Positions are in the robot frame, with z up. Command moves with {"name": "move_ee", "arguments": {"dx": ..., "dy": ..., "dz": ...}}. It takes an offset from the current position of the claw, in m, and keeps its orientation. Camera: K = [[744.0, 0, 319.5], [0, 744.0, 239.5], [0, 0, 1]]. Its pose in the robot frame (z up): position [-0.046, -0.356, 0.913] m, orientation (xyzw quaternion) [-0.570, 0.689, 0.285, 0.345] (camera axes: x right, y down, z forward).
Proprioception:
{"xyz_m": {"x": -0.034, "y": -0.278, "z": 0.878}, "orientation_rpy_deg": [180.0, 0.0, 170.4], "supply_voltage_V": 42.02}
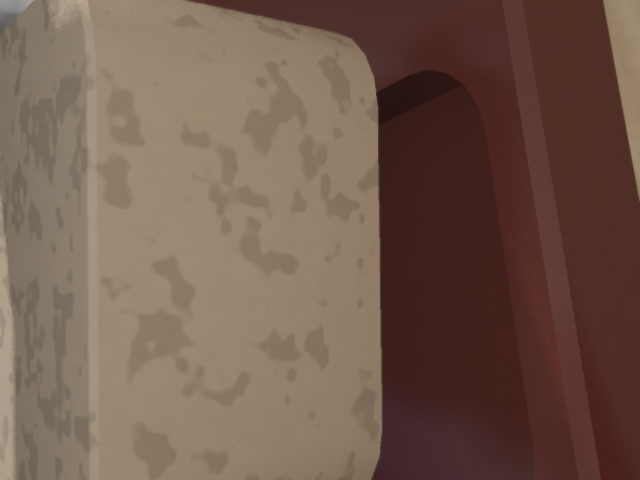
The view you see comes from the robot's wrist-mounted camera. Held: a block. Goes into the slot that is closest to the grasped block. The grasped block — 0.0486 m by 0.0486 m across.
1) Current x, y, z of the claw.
{"x": -0.034, "y": -0.278, "z": 0.878}

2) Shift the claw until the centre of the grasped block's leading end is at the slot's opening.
{"name": "move_ee", "arguments": {"dx": -0.007, "dy": -0.005, "dz": -0.010}}
